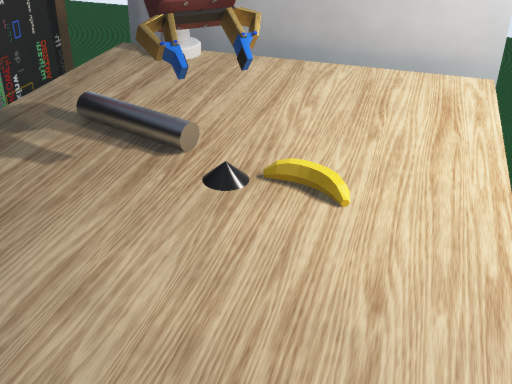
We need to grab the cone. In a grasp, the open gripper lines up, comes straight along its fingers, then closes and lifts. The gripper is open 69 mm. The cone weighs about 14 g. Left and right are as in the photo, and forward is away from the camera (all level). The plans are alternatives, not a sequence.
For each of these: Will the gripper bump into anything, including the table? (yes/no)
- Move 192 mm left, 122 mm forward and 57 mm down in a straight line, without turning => no
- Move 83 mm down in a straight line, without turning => yes
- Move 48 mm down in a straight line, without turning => no
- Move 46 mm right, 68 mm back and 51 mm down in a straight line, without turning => no
